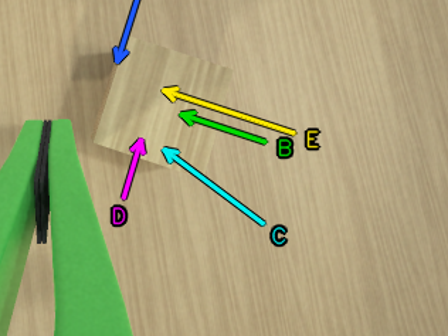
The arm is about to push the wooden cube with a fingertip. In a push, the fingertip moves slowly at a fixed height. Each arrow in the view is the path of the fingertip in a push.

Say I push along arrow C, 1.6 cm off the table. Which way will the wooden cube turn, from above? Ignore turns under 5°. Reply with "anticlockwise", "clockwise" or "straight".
clockwise
